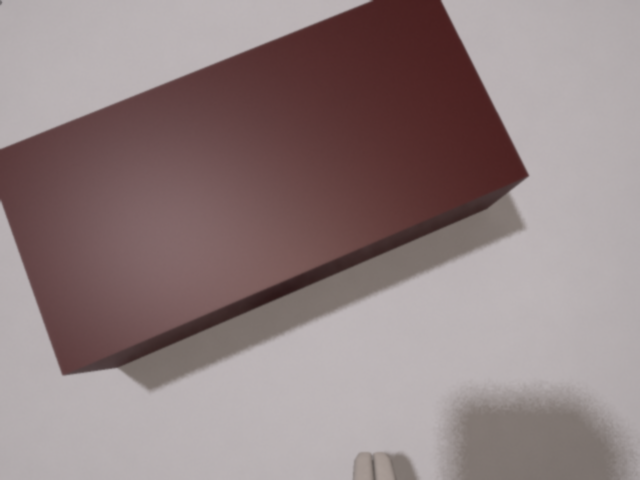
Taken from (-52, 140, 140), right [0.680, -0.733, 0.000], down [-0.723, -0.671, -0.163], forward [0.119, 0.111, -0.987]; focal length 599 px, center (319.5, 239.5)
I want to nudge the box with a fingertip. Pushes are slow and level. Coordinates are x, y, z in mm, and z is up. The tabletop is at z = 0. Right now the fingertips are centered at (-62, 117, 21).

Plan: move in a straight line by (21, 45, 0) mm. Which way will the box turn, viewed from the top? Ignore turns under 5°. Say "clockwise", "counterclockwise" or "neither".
neither

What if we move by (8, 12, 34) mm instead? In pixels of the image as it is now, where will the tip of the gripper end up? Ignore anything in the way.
(366, 399)

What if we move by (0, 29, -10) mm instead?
(267, 352)
